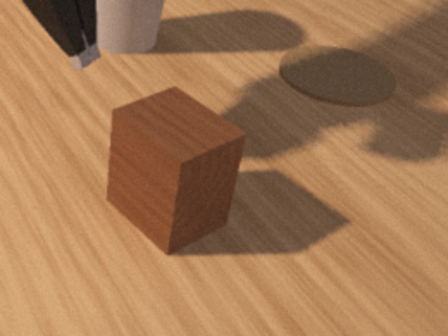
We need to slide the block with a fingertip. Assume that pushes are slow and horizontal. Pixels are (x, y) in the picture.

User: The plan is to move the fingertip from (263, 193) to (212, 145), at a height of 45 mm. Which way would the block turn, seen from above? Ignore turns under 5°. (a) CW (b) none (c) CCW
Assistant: c
